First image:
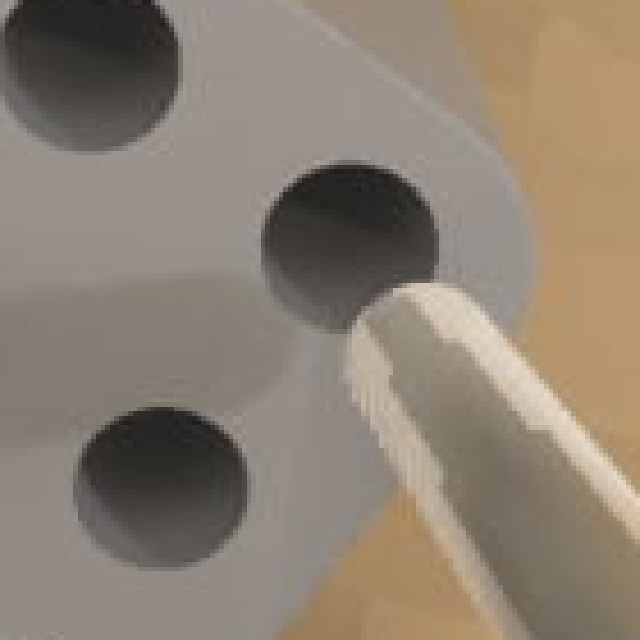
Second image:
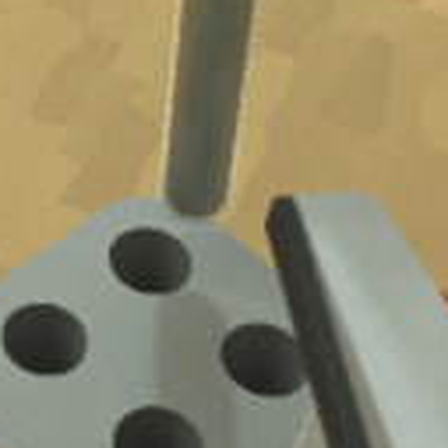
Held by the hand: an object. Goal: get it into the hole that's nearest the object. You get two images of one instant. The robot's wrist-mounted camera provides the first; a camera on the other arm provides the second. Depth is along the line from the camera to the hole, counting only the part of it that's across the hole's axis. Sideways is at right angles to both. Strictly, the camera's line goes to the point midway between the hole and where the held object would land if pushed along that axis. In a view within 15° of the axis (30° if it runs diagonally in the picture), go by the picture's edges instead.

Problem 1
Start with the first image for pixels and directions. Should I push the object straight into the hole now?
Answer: Not yet. Swing the object's back end 5.6° to the left and 4.9° away from the viewer, pivoting on its tip. Move the object 2.7 mm to the left and 4.7 mm toward the viewer. Then slide it straight in.
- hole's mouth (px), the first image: (349, 249)
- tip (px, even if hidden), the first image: (419, 356)
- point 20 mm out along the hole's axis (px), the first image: (372, 352)
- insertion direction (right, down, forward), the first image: [-0.11, -0.35, 0.93]
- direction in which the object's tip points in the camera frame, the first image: [-0.19, -0.25, 0.95]
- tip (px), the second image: (194, 202)
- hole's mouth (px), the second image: (150, 260)
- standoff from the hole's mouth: 9.8 mm
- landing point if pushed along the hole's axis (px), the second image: (181, 245)
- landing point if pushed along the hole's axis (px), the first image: (406, 306)
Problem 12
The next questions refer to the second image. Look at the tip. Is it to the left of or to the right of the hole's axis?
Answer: right
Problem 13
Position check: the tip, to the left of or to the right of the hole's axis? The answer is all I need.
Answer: right
